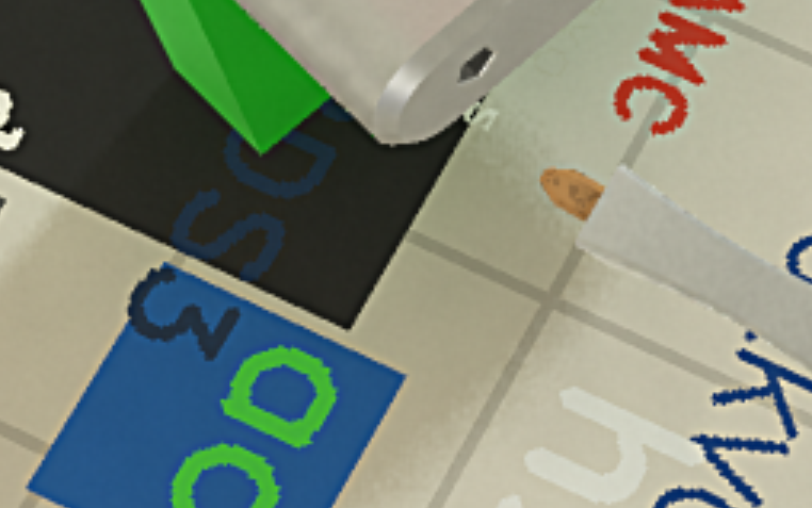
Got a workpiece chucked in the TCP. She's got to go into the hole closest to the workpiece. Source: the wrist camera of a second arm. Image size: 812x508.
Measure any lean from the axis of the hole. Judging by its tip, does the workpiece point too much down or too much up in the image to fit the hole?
down

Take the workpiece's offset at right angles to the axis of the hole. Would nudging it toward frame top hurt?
No

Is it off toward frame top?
No

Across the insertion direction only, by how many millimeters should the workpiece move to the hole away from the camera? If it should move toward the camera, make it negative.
-1.5 mm

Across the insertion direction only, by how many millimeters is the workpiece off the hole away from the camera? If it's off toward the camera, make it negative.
+1.5 mm

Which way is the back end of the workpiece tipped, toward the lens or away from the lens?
Toward the lens

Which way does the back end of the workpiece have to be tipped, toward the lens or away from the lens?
Away from the lens

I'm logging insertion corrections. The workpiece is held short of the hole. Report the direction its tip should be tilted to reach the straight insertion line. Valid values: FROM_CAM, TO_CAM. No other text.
TO_CAM
